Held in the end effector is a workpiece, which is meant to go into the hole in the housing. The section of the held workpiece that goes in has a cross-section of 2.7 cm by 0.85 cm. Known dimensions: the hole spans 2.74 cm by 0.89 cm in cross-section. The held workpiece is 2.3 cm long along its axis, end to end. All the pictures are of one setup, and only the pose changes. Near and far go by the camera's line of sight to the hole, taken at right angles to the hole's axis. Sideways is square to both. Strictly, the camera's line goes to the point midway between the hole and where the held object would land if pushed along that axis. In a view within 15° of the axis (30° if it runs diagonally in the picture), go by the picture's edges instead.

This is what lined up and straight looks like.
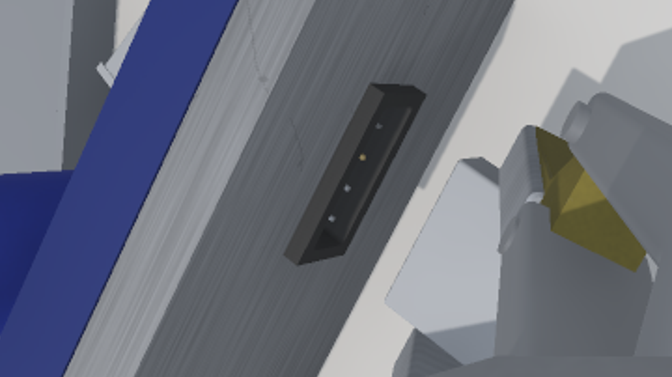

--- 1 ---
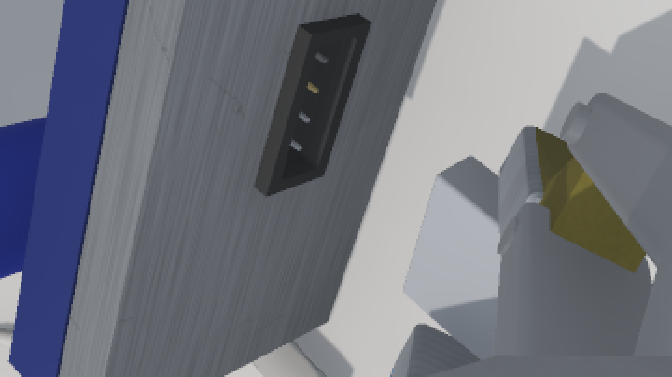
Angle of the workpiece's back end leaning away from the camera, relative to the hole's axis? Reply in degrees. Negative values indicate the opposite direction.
1.3

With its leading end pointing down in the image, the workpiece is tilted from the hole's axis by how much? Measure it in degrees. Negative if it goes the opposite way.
-1.7
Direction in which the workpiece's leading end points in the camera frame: [-0.73, -0.54, 0.41]

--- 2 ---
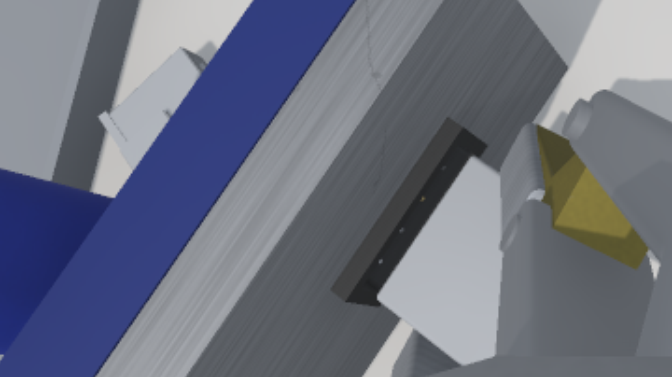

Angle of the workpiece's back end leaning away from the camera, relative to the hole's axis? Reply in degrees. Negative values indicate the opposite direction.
0.1

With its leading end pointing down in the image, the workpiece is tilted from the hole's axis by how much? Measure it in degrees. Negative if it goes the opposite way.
-0.1
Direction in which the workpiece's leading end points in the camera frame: [-0.78, -0.50, 0.38]

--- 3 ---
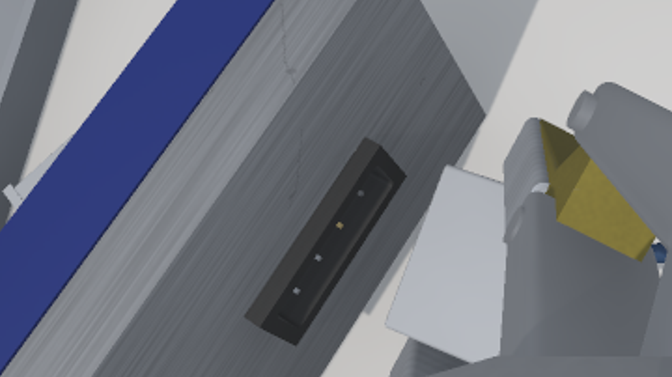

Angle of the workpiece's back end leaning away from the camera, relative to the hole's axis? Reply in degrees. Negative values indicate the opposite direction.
-3.9

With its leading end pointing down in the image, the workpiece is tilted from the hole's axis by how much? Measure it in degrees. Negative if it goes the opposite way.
8.3
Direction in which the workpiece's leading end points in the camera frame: [-0.87, -0.25, 0.43]

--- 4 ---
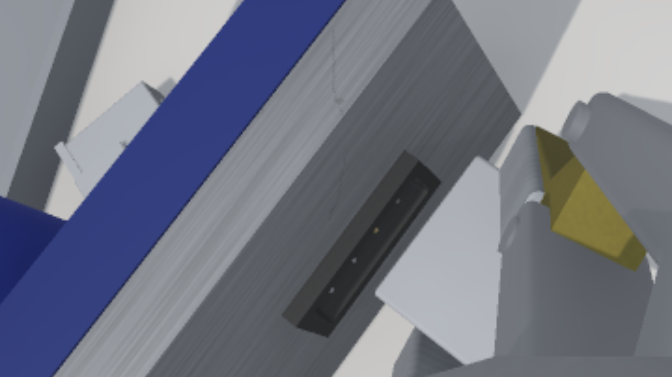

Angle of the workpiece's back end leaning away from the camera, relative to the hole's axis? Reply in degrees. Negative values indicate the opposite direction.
0.0

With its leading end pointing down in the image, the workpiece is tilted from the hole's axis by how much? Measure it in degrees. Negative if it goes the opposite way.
0.0
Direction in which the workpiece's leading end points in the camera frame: [-0.78, -0.50, 0.38]

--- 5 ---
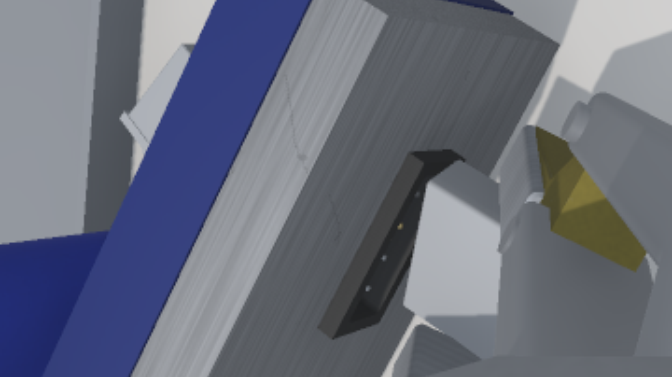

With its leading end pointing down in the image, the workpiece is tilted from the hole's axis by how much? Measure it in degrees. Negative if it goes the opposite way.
3.3
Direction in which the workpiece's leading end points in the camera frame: [-0.81, -0.45, 0.39]

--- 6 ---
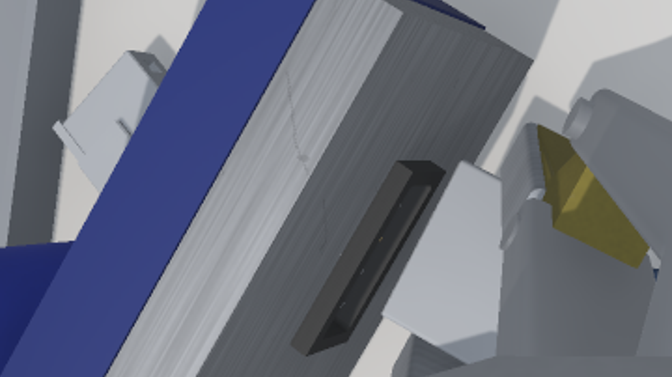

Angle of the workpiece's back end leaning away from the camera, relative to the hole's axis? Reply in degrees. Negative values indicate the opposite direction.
3.3

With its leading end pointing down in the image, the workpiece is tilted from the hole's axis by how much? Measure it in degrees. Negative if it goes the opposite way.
6.3
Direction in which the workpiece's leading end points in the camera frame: [-0.87, -0.43, 0.23]

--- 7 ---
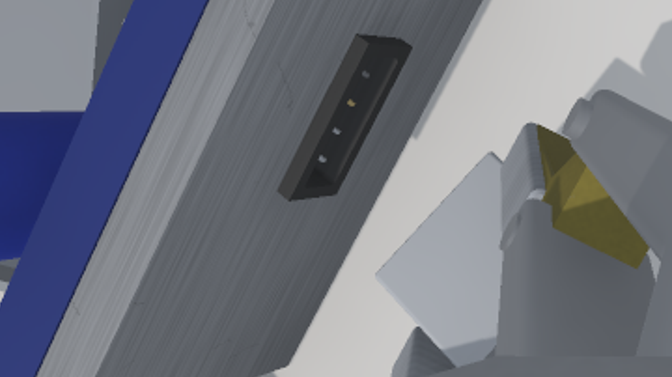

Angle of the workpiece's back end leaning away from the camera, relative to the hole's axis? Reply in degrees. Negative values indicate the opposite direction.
-4.0

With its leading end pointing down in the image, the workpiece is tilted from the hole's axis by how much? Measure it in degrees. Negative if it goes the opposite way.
-5.8
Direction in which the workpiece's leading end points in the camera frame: [-0.66, -0.57, 0.48]
